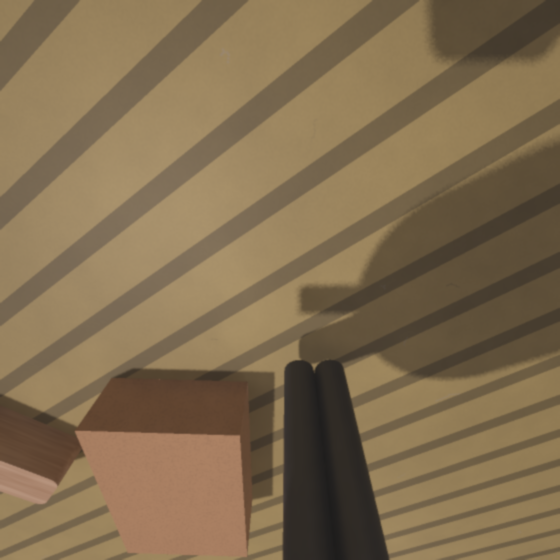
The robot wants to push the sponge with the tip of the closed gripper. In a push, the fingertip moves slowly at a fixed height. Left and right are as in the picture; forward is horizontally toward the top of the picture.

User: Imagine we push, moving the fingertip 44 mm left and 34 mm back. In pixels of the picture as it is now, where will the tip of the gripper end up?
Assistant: (212, 429)

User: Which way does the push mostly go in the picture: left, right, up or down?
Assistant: left

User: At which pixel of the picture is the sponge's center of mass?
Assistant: (183, 473)

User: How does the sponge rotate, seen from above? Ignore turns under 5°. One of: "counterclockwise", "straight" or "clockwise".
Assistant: counterclockwise

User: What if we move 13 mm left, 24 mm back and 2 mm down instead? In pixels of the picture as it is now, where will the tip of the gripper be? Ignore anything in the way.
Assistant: (280, 411)

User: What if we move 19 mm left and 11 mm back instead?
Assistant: (267, 393)

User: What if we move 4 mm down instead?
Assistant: (312, 368)
